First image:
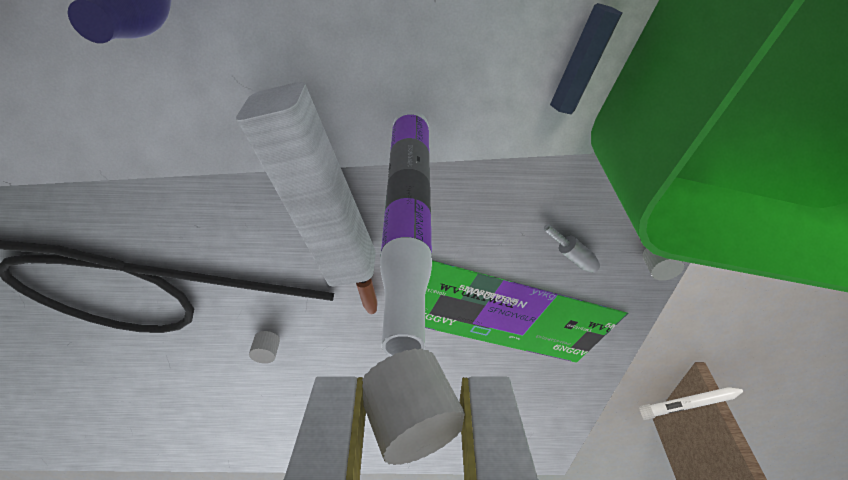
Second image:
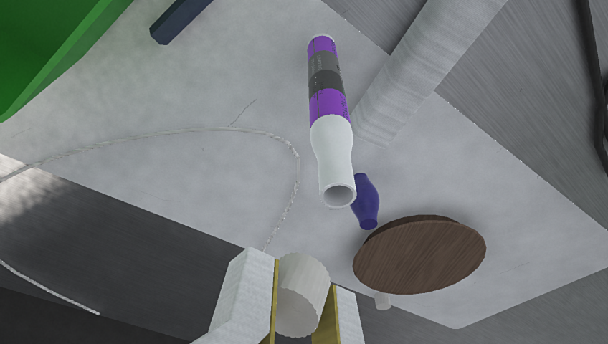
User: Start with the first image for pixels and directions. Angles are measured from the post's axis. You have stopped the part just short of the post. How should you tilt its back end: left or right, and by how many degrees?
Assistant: Left, 24°

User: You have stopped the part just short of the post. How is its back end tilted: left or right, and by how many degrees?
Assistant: Right, 24°

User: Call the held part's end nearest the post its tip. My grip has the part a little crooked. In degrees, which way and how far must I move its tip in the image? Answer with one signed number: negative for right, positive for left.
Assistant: -24°

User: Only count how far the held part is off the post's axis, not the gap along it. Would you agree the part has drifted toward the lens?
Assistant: Yes

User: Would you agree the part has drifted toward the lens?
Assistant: Yes

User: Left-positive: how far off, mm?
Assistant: 0.9 mm

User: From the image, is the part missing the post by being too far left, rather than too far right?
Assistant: Yes

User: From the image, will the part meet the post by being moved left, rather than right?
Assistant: No
